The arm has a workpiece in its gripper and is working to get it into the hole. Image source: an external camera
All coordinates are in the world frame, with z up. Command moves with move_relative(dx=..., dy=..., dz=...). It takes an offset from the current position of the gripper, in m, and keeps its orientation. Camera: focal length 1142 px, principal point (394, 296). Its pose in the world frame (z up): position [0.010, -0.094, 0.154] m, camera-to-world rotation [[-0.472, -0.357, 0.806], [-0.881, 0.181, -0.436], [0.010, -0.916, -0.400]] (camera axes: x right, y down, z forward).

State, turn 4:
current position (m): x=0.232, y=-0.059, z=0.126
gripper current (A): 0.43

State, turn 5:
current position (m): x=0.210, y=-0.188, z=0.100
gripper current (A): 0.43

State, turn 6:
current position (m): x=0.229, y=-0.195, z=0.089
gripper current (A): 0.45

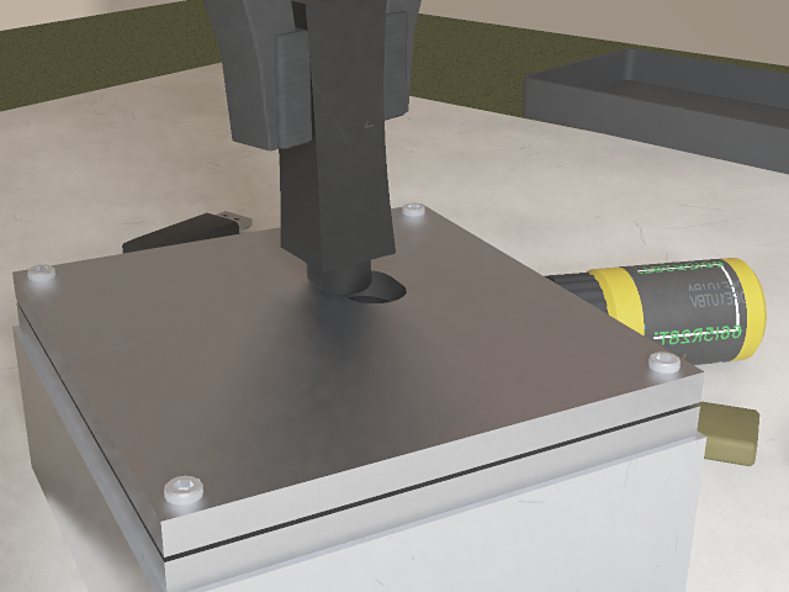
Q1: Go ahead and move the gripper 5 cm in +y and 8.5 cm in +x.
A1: move_relative(dx=0.085, dy=0.050, dz=0.000)
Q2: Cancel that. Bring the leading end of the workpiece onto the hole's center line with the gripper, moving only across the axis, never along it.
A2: move_relative(dx=-0.005, dy=-0.005, dz=0.000)
